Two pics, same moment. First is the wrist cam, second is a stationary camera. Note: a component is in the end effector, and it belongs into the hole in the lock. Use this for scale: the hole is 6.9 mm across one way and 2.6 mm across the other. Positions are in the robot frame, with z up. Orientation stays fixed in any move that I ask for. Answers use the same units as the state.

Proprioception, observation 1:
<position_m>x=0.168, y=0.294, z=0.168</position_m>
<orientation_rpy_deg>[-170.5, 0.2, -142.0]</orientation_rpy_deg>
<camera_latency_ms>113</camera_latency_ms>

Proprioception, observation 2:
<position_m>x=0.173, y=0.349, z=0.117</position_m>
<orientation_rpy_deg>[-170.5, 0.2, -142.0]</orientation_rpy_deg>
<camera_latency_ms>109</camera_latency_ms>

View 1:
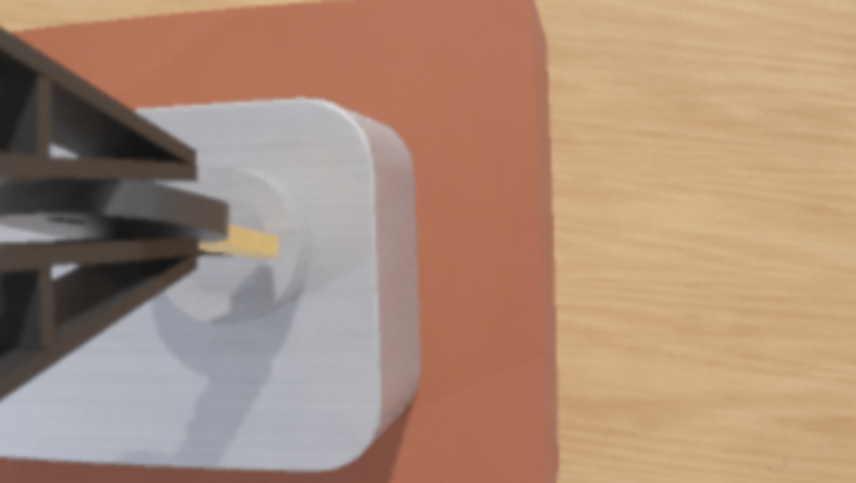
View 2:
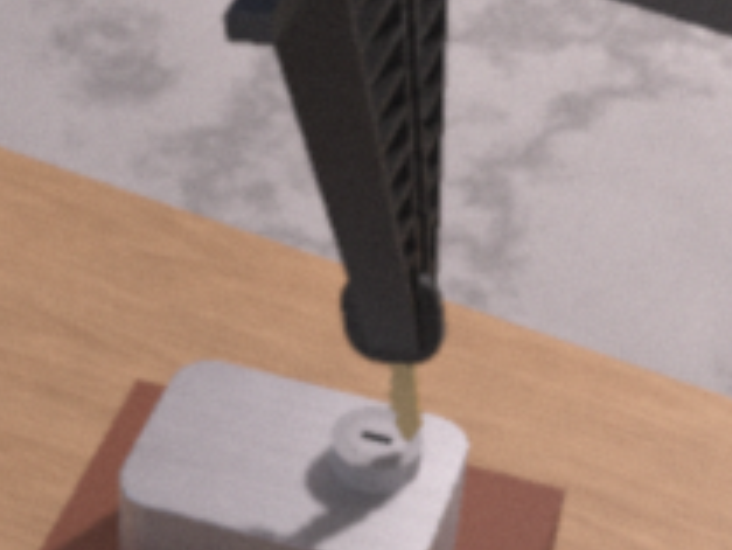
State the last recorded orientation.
[-170.5, 0.2, -142.0]
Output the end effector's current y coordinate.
0.349
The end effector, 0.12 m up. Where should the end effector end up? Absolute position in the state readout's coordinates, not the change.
x=0.173, y=0.349, z=0.237
